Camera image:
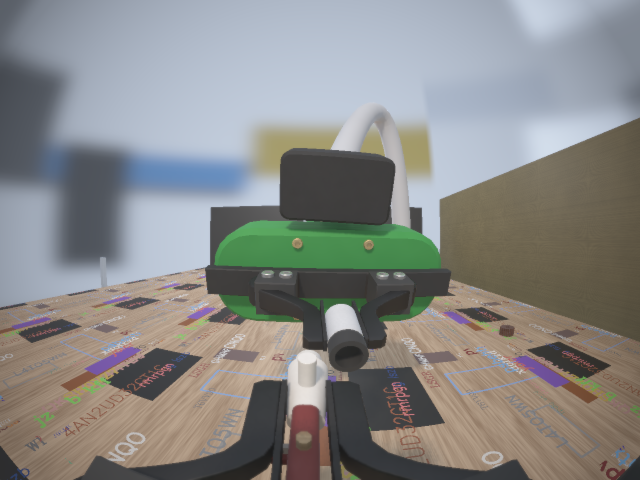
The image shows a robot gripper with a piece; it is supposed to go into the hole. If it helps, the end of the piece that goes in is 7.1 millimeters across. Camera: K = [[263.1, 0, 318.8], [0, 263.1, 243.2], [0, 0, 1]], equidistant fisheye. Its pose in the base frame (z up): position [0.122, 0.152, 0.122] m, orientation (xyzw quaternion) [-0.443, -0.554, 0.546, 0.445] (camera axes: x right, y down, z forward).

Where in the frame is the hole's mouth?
(349, 357)
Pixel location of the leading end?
(308, 359)
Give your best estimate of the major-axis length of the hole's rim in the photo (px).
29 px
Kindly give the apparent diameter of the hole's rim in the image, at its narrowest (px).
22 px
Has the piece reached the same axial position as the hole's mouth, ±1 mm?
Yes
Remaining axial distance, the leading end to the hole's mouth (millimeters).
0 mm
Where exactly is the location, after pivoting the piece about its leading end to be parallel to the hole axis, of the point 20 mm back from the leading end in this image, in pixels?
(308, 412)
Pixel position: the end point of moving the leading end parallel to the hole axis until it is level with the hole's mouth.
(308, 358)
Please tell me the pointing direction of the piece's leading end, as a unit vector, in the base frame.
[-0.95, -0.21, 0.21]
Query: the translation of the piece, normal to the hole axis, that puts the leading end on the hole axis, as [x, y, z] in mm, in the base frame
[-2.8, 11.0, 0.3]
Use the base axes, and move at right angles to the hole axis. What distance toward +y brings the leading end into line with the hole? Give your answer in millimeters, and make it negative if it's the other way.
+11
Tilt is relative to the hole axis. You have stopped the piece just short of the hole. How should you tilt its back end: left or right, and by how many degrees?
Right, 2°
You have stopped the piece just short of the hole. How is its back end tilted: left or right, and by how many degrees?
Left, 2°
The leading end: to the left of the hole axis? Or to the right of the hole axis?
Left
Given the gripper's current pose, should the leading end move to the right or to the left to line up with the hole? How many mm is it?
Right, 11 mm
